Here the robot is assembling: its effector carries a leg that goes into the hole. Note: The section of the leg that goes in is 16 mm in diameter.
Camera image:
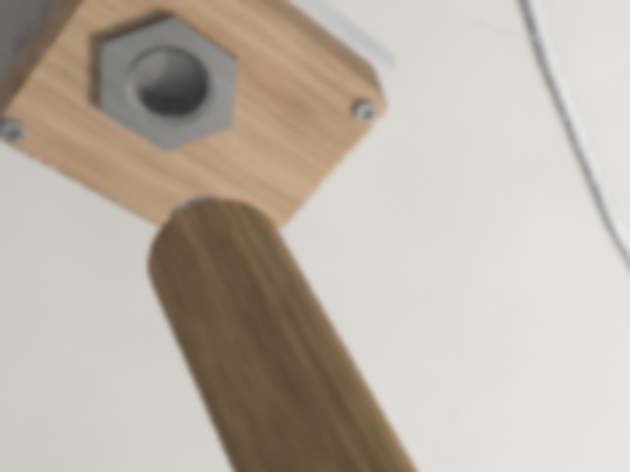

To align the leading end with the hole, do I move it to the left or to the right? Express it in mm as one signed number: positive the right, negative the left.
-6.4
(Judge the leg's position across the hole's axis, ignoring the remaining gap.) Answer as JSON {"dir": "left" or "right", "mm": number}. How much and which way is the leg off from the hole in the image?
{"dir": "right", "mm": 6.4}
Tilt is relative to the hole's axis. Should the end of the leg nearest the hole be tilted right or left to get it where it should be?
right
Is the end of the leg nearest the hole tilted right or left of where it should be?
left
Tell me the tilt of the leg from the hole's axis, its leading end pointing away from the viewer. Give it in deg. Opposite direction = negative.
8
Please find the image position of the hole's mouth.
[170, 88]
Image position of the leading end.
[203, 233]
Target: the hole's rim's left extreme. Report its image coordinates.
[131, 85]
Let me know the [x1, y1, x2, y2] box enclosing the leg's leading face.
[164, 198, 241, 267]
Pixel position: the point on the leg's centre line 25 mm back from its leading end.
[234, 293]
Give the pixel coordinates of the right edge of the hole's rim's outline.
[207, 90]
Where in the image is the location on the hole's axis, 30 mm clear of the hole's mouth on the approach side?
[169, 149]
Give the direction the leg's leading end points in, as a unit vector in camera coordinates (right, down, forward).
[-0.44, -0.49, 0.76]
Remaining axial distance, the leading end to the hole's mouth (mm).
60.6 mm
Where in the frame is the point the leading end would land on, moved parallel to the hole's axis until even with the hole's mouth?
[198, 94]
